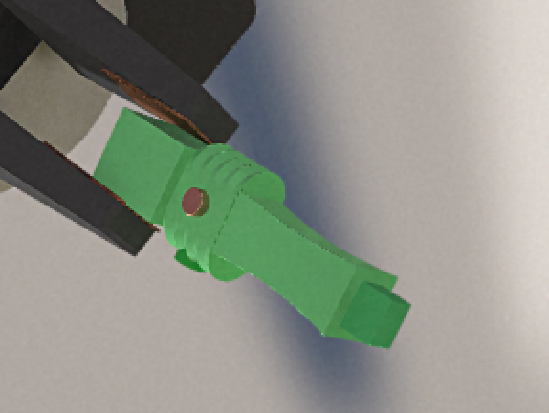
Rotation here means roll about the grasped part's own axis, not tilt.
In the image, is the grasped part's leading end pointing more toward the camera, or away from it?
toward
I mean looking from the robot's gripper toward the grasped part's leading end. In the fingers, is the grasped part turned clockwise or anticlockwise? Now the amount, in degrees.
clockwise, 18 degrees
